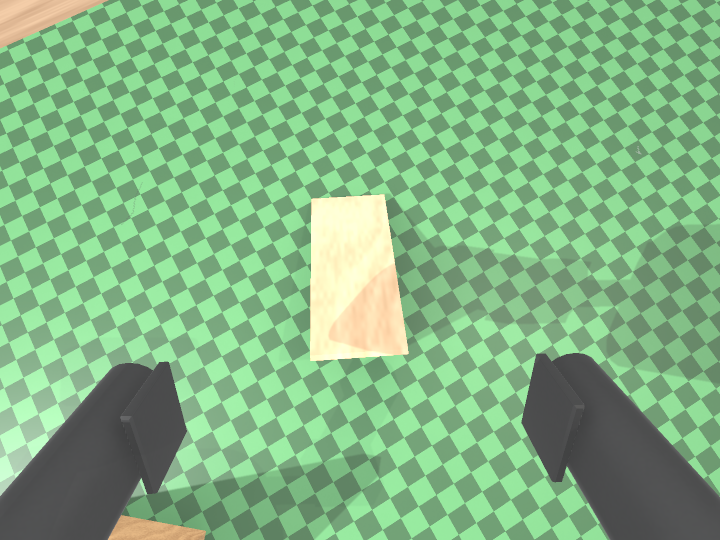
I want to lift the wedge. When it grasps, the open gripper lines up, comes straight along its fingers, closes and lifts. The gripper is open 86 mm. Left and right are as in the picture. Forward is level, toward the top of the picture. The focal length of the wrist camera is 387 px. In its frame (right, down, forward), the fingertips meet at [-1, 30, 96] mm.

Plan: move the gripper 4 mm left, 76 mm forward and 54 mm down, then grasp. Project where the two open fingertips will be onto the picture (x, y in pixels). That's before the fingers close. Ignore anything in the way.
[243, 188] and [448, 186]

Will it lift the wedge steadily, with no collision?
No

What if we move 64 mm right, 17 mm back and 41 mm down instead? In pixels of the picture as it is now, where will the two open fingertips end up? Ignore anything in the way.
[416, 432] and [663, 425]

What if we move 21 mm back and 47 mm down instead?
[232, 440] and [474, 434]

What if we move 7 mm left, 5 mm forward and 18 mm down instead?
[184, 371] and [477, 365]

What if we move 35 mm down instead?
[225, 382] and [481, 376]

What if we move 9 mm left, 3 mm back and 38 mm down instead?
[199, 389] and [452, 383]

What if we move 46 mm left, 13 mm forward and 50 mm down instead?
[117, 342] and [346, 338]

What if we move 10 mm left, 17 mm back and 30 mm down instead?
[186, 439] and [459, 432]
